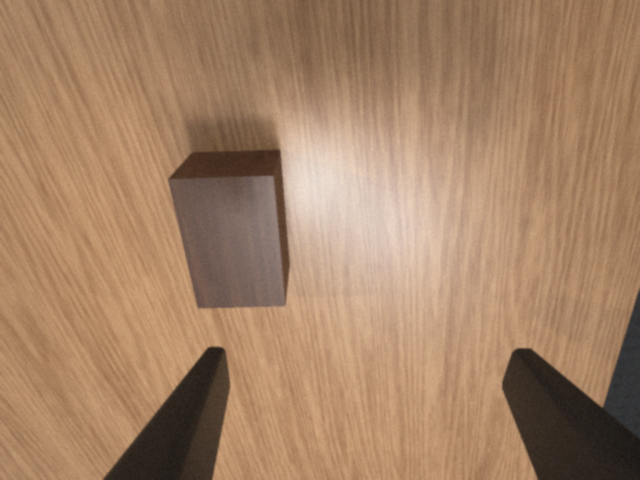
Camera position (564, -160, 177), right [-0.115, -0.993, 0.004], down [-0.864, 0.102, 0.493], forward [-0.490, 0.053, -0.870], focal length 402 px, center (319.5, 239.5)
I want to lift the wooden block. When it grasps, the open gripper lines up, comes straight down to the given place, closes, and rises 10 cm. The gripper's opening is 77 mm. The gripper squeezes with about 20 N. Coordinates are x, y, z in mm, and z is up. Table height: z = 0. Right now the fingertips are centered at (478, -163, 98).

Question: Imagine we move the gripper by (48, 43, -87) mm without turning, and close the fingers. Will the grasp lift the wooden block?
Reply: No.
